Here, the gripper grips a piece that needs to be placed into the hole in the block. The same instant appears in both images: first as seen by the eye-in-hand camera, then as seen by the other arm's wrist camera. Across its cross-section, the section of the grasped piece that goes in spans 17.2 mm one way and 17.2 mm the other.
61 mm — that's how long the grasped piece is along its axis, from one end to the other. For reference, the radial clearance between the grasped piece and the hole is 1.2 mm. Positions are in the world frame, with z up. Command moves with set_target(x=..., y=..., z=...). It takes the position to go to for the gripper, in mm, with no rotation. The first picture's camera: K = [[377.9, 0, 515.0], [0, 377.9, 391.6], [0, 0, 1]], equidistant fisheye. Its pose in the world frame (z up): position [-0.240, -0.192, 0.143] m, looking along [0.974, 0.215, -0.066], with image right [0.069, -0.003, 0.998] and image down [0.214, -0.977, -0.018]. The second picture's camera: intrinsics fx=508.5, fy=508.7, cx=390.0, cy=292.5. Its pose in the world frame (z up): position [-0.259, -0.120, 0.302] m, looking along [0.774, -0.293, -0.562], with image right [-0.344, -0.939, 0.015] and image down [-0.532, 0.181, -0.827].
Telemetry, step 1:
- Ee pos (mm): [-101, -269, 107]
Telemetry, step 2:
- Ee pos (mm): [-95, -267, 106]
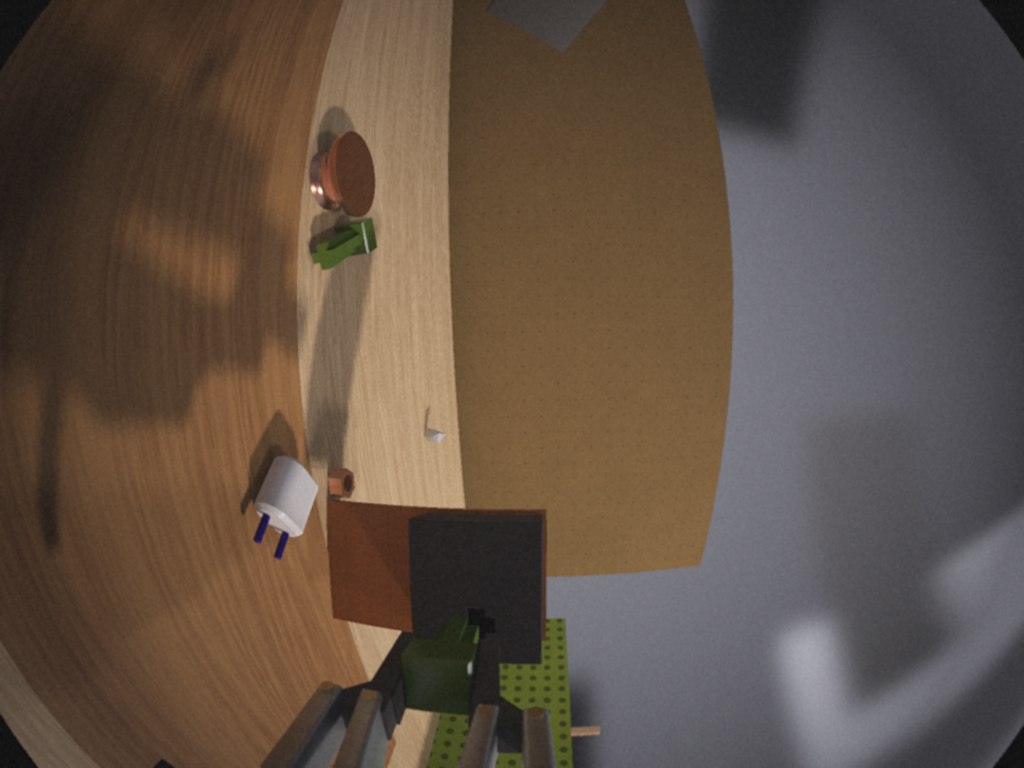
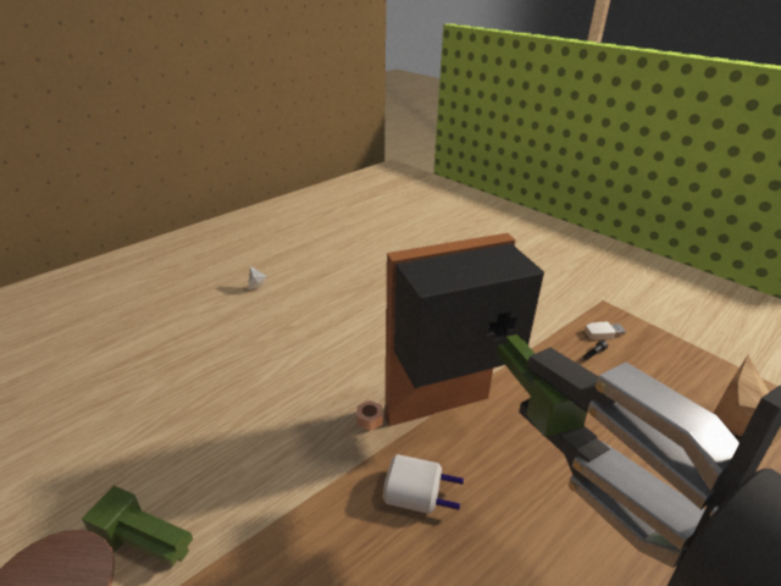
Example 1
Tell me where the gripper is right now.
[-95, -267, 106]
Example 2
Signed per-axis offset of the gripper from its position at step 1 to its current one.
[6, 2, -1]
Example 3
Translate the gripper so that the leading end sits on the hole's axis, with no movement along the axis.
set_target(x=-95, y=-269, z=111)
